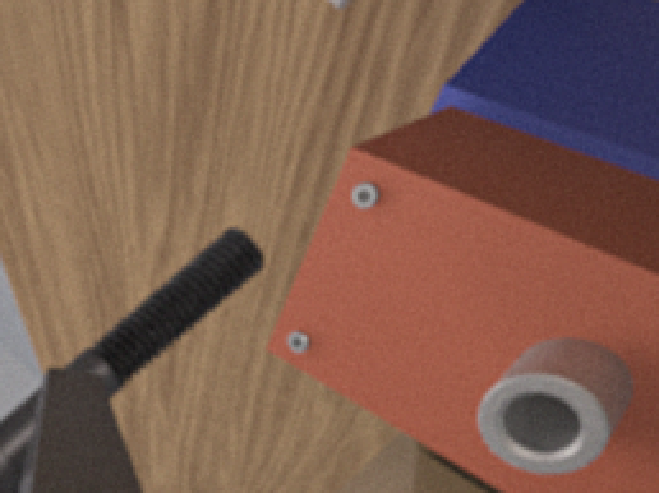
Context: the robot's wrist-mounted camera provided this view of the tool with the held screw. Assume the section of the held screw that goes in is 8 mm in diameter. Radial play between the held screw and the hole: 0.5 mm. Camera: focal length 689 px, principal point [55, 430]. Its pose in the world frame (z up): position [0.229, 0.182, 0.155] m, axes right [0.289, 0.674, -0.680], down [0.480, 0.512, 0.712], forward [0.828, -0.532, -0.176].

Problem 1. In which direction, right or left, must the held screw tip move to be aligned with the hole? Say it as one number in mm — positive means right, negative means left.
41.0
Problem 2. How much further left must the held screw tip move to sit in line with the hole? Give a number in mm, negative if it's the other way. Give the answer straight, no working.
-41.0
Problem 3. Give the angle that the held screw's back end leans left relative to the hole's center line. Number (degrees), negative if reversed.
14
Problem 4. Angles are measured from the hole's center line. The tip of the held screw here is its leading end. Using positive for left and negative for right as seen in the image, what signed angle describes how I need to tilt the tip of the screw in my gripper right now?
14°
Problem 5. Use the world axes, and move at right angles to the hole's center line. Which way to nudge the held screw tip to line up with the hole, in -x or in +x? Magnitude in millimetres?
+x, 12.6 mm
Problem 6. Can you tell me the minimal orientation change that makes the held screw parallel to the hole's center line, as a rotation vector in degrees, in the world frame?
[-12, -31, -5]
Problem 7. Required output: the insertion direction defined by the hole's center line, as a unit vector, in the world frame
[0.47, -0.05, -0.88]
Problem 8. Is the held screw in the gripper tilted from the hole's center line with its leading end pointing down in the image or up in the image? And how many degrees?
Up, 30 degrees
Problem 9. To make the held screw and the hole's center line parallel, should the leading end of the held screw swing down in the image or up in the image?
Down
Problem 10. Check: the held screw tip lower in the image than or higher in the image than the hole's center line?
Higher
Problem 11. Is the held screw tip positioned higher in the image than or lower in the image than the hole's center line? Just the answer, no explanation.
Higher
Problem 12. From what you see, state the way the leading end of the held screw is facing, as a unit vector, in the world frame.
[-0.06, 0.17, -0.98]
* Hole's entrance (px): [538, 426]
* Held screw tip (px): [246, 248]
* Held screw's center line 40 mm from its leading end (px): [33, 428]
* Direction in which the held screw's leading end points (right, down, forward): [0.76, -0.65, 0.03]
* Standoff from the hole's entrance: 12.3 mm
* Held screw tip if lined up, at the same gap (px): [508, 468]
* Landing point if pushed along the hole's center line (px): [290, 225]
